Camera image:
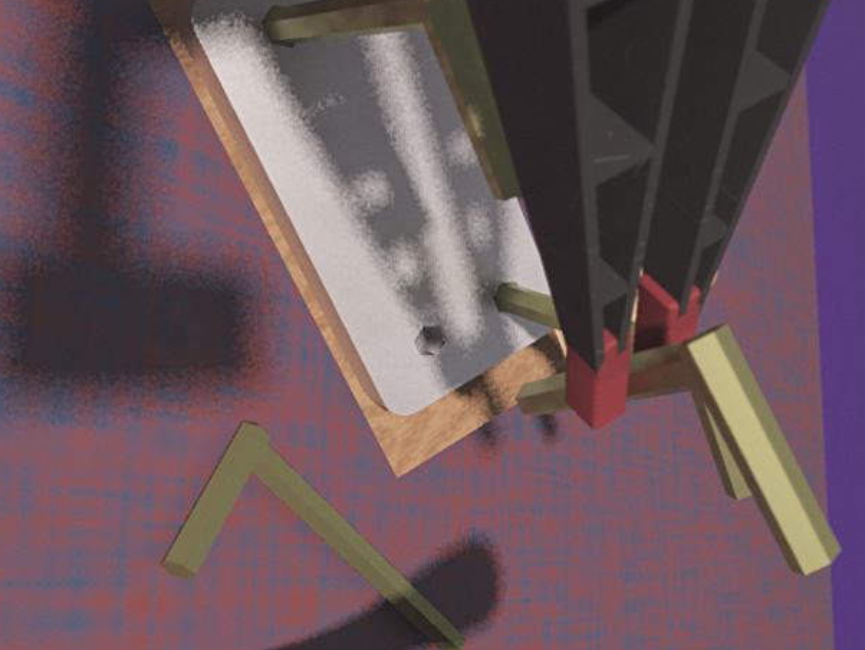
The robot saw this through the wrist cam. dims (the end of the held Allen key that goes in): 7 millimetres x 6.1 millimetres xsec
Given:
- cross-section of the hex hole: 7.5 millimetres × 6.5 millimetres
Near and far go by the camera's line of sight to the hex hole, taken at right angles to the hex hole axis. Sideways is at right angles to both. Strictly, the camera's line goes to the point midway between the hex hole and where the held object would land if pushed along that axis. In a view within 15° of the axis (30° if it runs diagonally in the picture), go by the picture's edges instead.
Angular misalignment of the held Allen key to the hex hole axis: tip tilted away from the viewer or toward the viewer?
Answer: Away

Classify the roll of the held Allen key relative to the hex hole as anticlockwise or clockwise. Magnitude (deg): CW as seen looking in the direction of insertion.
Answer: Clockwise, 2°

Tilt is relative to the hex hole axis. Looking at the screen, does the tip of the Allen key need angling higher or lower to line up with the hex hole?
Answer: Higher

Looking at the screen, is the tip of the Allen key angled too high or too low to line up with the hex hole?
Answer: Too low

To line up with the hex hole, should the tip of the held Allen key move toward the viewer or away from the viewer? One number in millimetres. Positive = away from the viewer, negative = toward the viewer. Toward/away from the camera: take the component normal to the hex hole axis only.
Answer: -3

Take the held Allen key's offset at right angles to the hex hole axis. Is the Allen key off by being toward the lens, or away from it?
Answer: Away from the lens, 3 mm.
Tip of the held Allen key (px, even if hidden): (531, 399)
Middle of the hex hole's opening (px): (431, 341)
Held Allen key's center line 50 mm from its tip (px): (620, 380)
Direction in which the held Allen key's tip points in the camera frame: [-0.37, 0.05, 0.93]
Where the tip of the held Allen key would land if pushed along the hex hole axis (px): (436, 354)
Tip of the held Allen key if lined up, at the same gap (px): (525, 385)
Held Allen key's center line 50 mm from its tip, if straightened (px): (681, 470)
